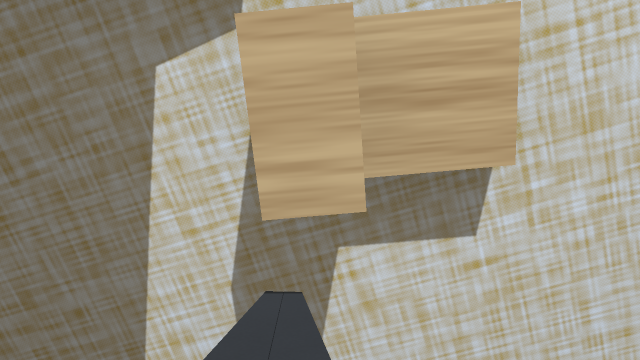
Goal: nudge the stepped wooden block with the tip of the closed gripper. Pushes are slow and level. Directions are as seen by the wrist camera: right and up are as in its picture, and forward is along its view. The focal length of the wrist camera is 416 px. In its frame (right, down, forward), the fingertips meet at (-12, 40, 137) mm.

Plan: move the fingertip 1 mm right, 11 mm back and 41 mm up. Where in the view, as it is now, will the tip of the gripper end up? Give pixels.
(284, 177)

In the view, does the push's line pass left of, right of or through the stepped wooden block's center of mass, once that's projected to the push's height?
Left of it

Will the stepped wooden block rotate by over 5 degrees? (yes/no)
yes
